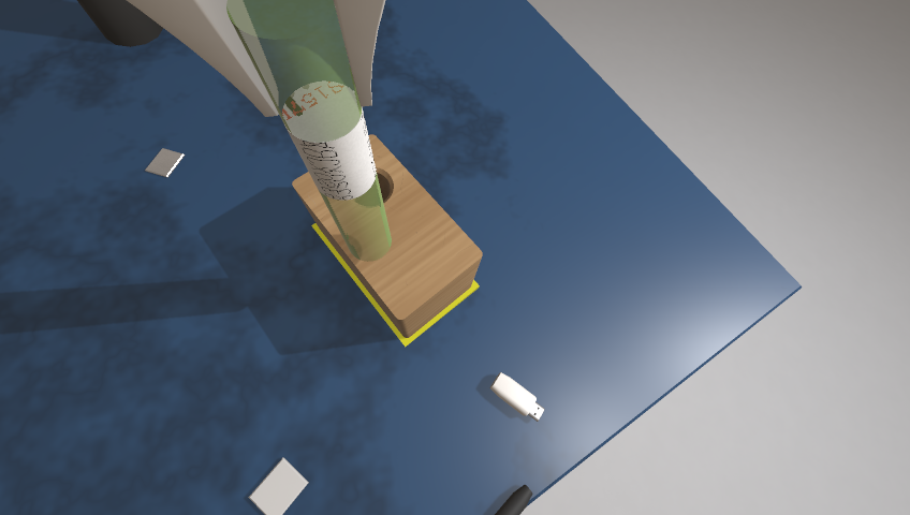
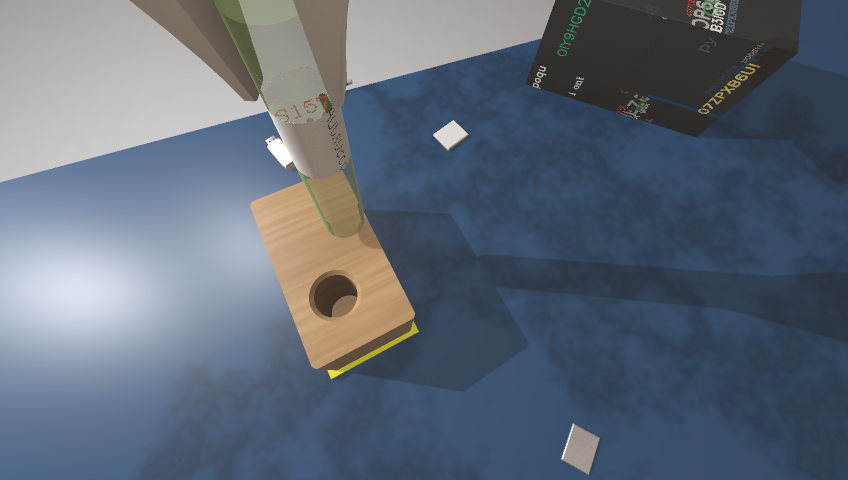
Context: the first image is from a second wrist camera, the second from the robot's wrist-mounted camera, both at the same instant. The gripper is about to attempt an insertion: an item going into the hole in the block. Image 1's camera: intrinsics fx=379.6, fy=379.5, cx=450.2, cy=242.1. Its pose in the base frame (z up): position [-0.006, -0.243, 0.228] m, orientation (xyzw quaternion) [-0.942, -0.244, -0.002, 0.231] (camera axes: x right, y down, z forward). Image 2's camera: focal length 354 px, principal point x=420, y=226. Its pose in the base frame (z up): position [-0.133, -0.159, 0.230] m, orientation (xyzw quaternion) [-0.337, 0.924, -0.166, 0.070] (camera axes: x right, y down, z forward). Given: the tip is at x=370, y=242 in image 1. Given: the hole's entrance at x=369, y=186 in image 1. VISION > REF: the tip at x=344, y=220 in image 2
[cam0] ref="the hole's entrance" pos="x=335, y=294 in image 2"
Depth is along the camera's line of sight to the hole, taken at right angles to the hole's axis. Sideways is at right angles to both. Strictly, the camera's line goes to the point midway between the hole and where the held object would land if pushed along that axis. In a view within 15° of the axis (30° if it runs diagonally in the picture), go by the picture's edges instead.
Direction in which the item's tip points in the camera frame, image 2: [-0.05, 0.39, 0.92]

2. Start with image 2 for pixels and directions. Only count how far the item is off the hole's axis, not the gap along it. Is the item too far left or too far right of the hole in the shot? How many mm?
Right, 20.5 mm

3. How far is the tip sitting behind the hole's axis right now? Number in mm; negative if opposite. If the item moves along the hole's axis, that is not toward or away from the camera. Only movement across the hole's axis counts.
29.8
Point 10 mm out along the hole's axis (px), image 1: x=366, y=176
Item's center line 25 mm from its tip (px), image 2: x=336, y=197
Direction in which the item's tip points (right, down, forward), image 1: [-0.05, 0.39, 0.92]
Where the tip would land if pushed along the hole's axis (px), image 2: x=347, y=227
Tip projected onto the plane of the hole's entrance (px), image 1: x=373, y=250
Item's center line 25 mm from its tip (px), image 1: x=361, y=218
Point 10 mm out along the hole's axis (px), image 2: x=331, y=290

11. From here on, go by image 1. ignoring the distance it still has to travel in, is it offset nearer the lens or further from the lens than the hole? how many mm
nearer the lens, 35.3 mm
